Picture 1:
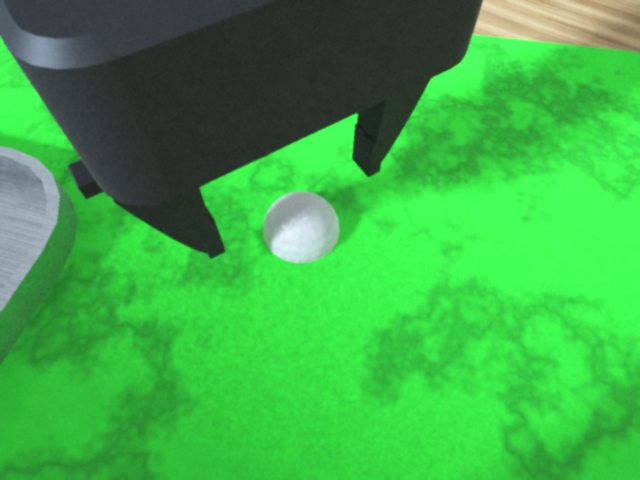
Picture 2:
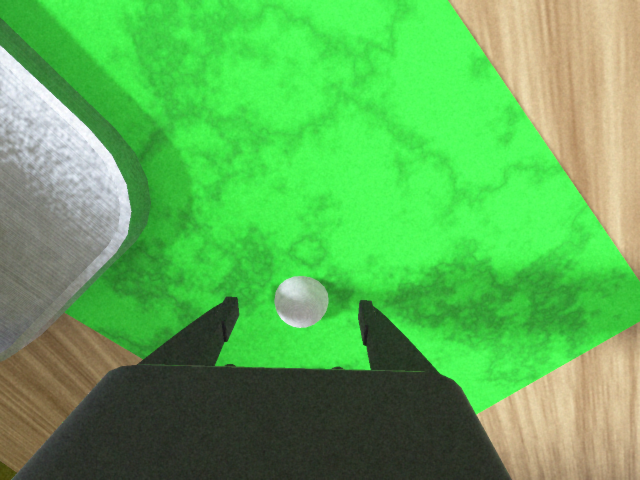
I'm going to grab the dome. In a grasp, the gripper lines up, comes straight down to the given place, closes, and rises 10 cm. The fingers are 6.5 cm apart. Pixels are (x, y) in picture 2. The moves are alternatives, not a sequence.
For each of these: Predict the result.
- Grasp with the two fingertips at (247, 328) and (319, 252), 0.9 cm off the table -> It slips out as the fingers close.
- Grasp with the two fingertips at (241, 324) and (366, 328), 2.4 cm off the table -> The fingers miss it, and close on air.
